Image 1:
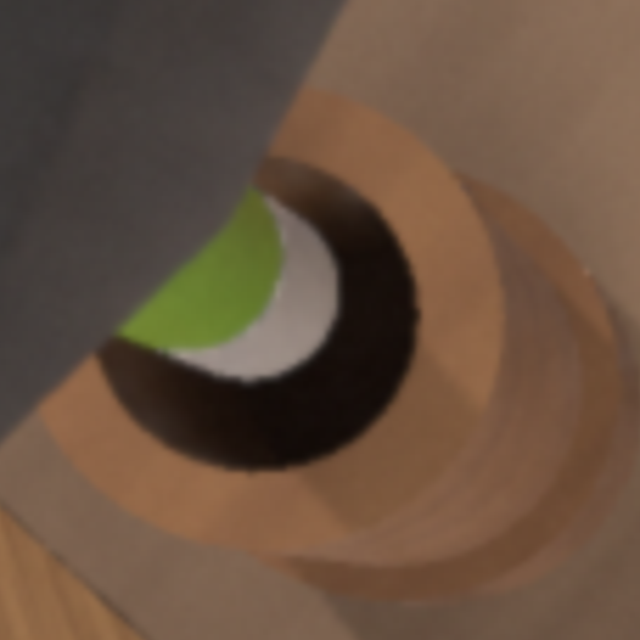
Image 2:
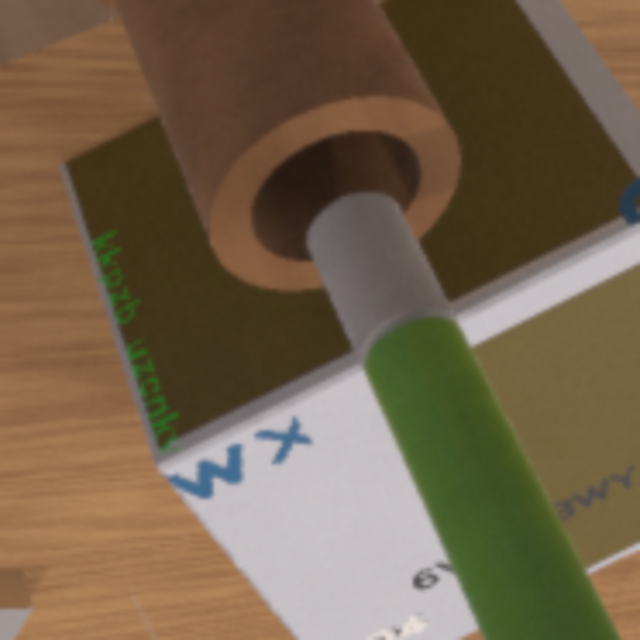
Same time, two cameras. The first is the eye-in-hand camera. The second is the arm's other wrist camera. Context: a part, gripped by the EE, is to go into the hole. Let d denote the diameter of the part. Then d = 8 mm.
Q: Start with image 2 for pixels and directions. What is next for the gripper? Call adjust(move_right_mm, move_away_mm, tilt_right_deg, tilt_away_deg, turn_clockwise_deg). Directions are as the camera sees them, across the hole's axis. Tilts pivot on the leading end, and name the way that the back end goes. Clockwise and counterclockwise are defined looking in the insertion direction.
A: adjust(-0.2, 0.8, 0, 0, 0)
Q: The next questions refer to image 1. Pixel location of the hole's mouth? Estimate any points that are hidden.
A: [250, 312]
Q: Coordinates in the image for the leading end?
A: [250, 292]
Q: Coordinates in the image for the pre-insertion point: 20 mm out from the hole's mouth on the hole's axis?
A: [154, 263]
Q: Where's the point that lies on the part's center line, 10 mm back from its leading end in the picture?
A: [203, 266]
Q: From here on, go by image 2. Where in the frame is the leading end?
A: [350, 219]
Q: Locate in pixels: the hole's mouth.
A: [336, 197]
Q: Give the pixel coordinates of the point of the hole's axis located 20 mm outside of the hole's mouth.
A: [429, 386]
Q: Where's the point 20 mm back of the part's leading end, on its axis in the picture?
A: [444, 416]
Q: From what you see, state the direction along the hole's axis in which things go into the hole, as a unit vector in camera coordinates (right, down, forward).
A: [-0.30, -0.62, 0.73]
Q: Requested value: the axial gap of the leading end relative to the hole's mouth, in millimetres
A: 3.3
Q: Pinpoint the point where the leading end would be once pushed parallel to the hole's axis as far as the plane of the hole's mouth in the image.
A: [335, 190]
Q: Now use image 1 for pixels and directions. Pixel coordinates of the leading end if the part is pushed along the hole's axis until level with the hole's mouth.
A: [264, 299]
